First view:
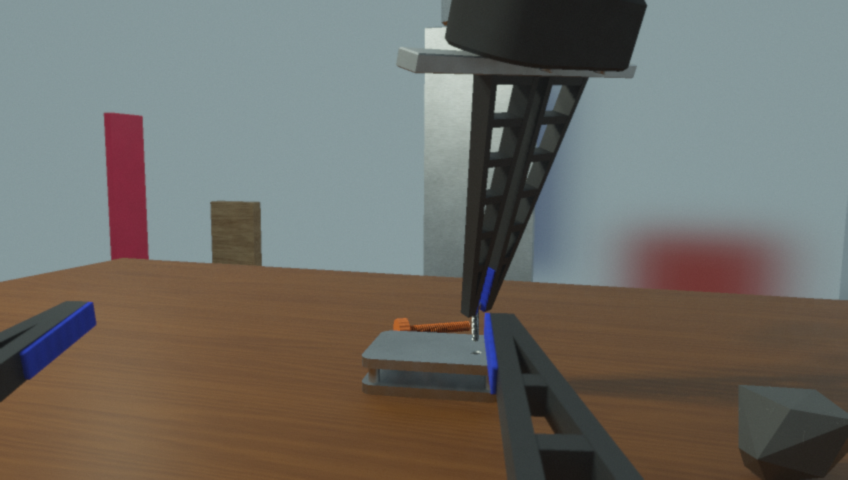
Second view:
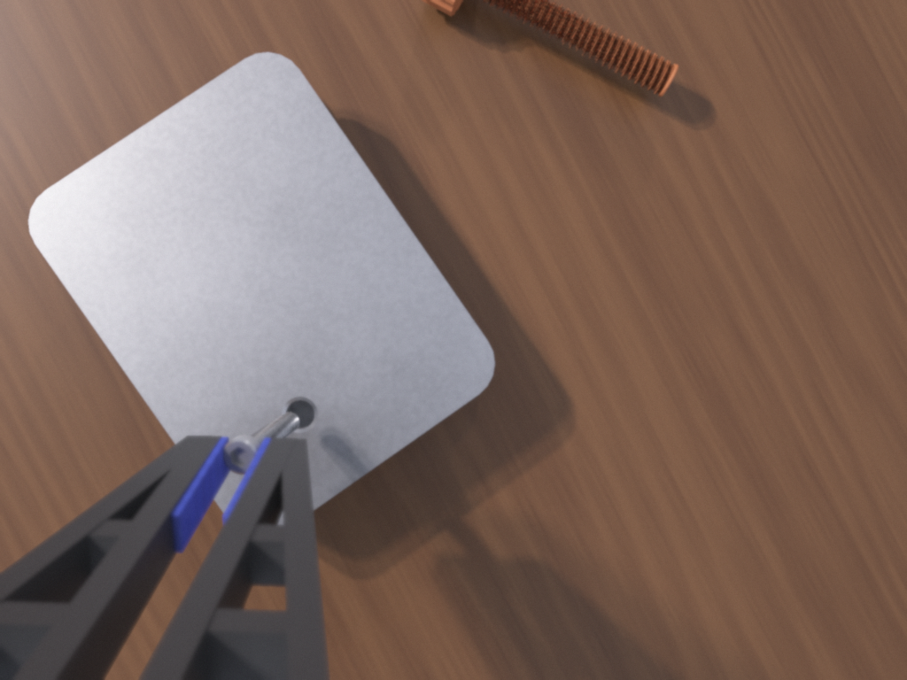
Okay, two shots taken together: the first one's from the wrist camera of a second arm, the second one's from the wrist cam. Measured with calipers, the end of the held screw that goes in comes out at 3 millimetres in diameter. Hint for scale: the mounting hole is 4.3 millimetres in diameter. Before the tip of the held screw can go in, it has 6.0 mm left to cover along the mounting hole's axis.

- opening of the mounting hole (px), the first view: [475, 352]
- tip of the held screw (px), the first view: [475, 340]
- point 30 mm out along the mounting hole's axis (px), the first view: [476, 286]
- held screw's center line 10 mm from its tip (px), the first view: [475, 320]
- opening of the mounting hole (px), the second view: [299, 414]
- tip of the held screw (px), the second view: [290, 421]
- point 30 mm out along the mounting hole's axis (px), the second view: [274, 429]
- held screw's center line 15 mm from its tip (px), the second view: [251, 448]
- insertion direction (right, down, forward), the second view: [-0.06, 0.03, 1.00]
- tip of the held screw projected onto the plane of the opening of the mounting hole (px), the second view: [294, 419]
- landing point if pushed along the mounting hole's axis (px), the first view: [475, 353]
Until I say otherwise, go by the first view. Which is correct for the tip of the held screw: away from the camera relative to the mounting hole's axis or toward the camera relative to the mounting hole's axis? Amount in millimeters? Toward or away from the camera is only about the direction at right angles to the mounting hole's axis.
toward, 1 mm
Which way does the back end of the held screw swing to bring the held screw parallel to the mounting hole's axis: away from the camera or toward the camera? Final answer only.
away
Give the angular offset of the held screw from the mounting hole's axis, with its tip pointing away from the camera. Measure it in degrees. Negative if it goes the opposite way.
+16
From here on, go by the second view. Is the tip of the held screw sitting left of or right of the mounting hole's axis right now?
left
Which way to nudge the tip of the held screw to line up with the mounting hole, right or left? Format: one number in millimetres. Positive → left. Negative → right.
-1
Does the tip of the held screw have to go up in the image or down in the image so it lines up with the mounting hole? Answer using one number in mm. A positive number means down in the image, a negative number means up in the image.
-1
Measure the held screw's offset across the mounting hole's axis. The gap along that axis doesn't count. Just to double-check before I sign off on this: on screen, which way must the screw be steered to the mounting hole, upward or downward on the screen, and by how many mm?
Upward, 1 mm
